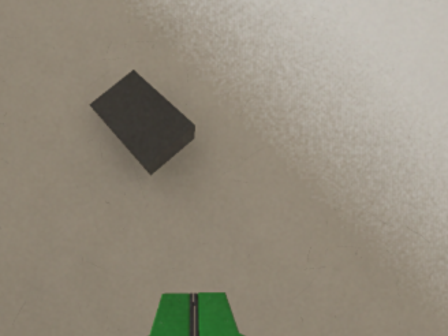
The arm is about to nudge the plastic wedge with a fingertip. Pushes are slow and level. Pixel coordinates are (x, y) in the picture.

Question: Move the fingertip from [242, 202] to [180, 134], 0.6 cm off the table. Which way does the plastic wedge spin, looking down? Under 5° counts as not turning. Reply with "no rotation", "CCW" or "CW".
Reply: CCW
